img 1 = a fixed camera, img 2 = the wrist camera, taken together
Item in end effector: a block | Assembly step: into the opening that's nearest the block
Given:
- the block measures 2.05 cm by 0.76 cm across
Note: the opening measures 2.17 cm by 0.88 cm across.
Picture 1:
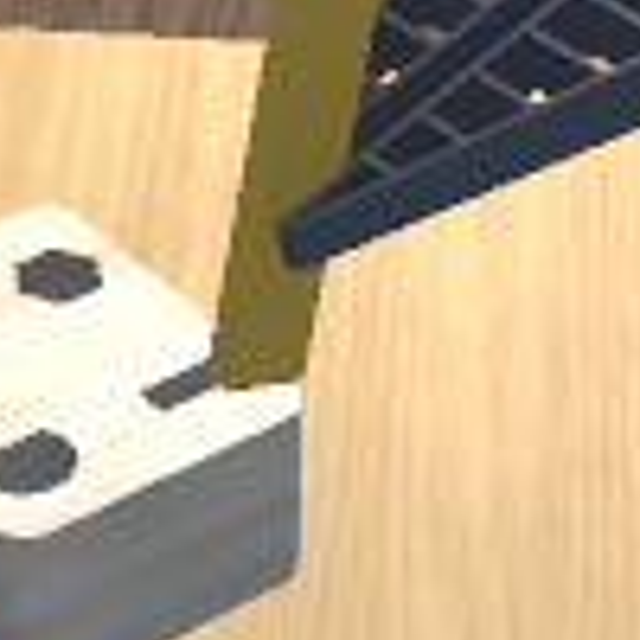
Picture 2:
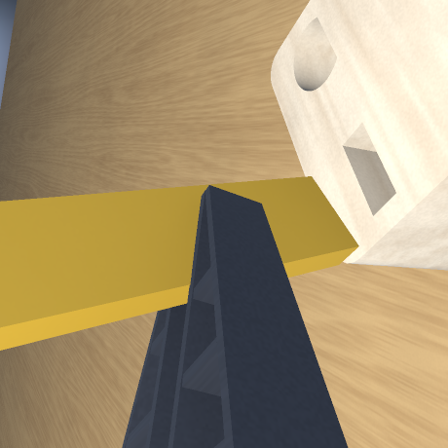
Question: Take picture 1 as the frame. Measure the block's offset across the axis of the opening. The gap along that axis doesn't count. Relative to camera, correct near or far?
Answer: Far

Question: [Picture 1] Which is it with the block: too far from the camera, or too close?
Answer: Too close to the camera, 6.4 mm.

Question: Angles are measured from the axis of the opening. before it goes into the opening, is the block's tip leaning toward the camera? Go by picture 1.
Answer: yes

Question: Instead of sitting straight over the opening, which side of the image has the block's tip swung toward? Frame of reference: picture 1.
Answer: Left

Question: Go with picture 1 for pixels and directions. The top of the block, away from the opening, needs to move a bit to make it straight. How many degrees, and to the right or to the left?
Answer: 10° to the left

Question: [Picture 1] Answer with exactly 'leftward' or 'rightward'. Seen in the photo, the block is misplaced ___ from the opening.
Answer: rightward

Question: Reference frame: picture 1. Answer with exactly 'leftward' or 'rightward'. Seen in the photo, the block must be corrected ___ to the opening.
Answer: leftward
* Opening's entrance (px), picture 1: (191, 383)
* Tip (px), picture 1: (254, 380)
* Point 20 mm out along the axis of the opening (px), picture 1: (190, 304)
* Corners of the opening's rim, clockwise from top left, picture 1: (136, 392), (219, 353), (245, 374), (162, 413)
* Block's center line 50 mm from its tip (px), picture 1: (298, 149)
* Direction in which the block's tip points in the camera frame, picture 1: [-0.21, 0.86, 0.46]
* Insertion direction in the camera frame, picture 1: [-0.06, 0.72, 0.69]
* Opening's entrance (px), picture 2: (367, 167)
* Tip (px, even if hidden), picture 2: (327, 219)
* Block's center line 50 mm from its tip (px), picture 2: (154, 247)
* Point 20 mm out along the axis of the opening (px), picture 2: (297, 156)
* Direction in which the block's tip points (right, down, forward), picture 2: [0.74, -0.02, 0.68]
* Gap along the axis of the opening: 5.7 mm
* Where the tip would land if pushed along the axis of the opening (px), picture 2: (346, 221)
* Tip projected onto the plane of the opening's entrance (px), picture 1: (254, 402)

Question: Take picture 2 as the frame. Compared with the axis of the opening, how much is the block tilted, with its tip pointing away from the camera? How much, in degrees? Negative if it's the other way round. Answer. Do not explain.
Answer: 16
